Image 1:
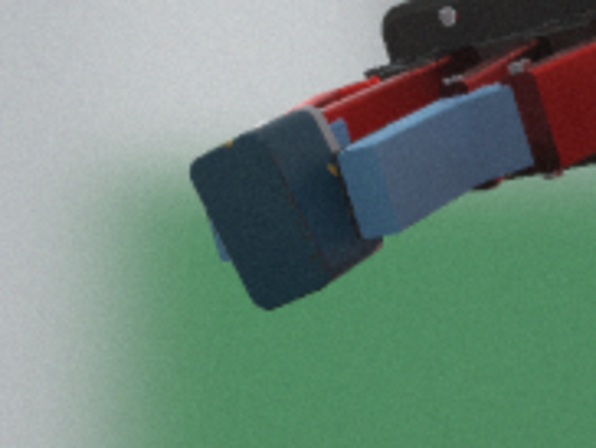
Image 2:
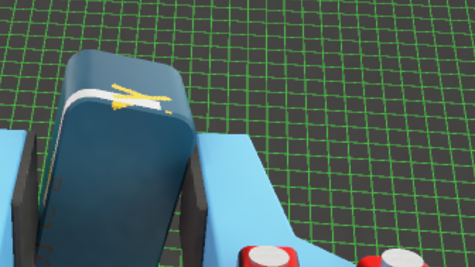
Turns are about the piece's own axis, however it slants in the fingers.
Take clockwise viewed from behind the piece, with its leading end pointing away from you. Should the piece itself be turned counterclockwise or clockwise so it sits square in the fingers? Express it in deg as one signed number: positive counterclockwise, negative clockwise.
12
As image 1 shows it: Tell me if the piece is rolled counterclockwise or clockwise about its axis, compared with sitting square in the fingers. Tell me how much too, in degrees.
Counterclockwise, 12°
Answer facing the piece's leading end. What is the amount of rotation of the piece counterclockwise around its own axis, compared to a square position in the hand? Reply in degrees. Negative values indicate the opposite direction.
12
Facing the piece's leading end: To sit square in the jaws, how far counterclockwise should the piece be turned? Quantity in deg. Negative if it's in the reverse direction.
-12
